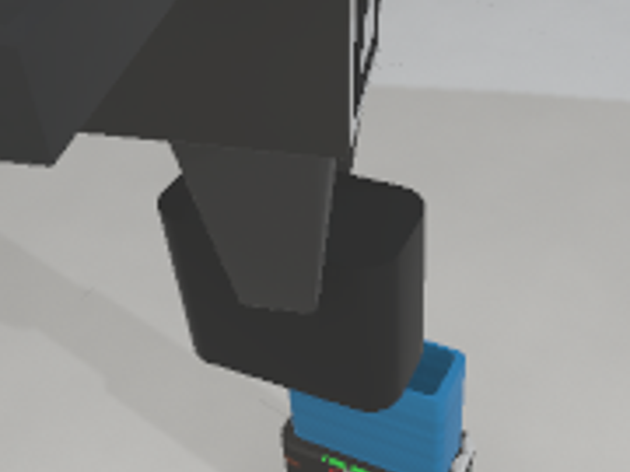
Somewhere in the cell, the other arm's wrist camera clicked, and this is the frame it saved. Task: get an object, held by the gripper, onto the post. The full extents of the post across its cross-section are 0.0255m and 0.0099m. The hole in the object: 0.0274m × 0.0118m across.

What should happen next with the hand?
Twist the object 2.1° clockwise, as seen from its tail end. Shift the object 9.1 mm right and 1.9 mm towards the camera. Then push it straight on.
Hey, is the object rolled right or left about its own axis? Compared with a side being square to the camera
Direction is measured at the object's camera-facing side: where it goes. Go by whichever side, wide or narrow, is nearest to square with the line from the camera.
left
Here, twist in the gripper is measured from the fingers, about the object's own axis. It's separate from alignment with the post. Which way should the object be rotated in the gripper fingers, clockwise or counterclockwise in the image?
Counterclockwise
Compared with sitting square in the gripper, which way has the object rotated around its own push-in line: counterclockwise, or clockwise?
It has rotated clockwise, by 14.7 degrees.
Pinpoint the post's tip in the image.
(372, 350)
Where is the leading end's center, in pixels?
(308, 346)
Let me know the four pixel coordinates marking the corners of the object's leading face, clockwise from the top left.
(239, 282), (432, 337), (389, 422), (181, 355)
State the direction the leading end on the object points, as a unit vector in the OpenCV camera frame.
[0.00, 0.75, 0.66]
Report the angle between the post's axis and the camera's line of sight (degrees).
42.2
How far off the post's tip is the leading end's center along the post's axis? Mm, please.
0.1 mm
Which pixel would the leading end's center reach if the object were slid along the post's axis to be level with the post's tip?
(308, 347)
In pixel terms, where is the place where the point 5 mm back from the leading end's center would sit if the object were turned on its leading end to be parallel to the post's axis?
(305, 322)
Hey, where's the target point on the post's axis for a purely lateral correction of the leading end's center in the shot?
(372, 350)
